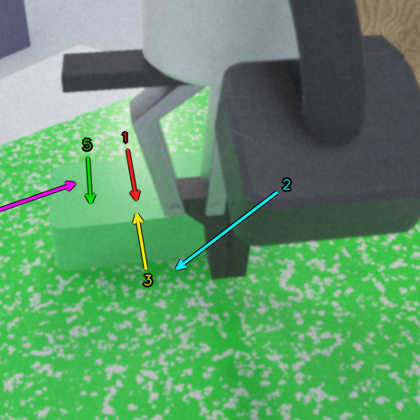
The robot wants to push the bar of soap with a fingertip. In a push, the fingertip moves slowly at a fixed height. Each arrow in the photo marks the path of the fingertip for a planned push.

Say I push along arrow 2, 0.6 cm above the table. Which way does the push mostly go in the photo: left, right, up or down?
left

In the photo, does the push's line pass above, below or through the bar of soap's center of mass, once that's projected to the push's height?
Below it

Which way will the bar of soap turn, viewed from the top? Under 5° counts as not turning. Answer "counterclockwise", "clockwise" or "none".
clockwise
